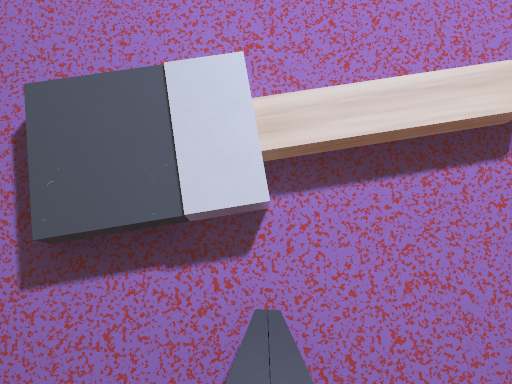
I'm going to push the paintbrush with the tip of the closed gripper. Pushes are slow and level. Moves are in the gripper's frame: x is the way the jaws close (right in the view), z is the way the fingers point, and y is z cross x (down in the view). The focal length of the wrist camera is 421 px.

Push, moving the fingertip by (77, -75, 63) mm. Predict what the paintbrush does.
It slides, and turns counterclockwise by about 15° (seen from above).

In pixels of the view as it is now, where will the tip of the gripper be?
(489, 33)

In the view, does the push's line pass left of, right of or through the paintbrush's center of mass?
Right of it
